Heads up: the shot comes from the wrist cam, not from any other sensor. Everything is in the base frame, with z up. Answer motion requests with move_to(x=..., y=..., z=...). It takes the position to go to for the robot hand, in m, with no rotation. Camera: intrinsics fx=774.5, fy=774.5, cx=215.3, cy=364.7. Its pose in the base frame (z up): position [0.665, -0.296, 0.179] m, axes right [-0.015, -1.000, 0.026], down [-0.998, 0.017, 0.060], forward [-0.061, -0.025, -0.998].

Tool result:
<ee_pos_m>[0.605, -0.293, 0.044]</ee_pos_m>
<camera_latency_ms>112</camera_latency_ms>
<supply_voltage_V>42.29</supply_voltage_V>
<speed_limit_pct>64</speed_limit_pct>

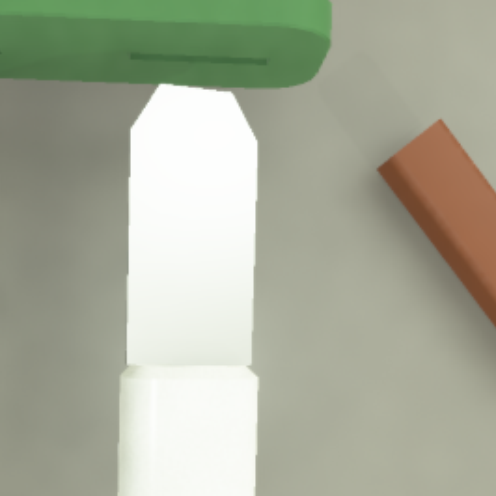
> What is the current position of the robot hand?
[0.605, -0.293, 0.044]
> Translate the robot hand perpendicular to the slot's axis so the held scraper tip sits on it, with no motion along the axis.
move_to(x=0.605, y=-0.293, z=0.038)
